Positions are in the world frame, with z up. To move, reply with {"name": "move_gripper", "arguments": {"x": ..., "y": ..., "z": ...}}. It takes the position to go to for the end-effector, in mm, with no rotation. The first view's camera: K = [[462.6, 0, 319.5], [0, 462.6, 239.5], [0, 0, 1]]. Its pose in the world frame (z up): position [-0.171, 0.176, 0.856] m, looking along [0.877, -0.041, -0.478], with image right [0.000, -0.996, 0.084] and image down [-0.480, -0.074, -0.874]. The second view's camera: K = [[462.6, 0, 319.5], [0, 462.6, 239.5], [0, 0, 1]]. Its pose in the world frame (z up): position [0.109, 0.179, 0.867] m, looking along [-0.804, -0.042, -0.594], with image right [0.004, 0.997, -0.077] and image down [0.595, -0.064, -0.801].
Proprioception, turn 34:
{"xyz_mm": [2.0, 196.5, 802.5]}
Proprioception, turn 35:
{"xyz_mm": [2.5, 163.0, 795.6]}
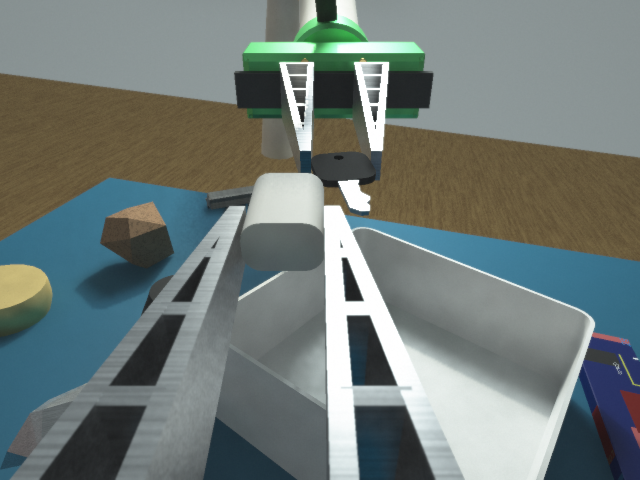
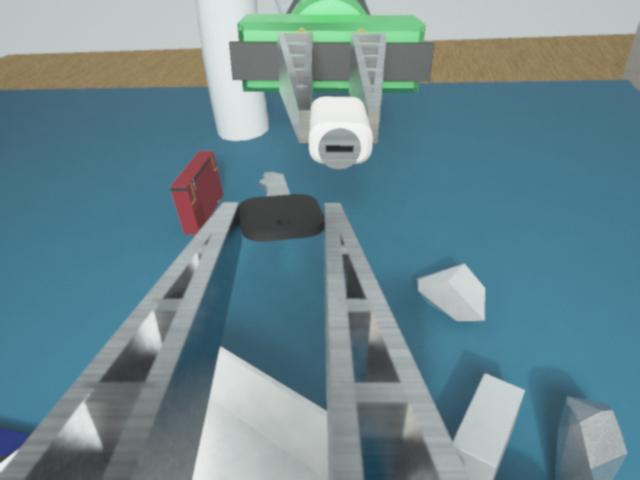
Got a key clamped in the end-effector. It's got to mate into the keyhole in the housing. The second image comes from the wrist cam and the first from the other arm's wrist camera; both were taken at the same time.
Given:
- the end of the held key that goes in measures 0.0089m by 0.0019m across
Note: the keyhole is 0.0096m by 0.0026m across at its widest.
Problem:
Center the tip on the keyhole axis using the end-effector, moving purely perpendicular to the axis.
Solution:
{"name": "move_gripper", "arguments": {"x": 2.0, "y": 187.7, "z": 801.8}}
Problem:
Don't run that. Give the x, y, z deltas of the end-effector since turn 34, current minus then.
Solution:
[0.5, -33.5, -6.9]
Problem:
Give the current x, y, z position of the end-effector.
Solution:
[2.5, 163.0, 795.6]
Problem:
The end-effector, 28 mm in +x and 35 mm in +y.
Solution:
{"name": "move_gripper", "arguments": {"x": 30.5, "y": 198.0, "z": 795.6}}
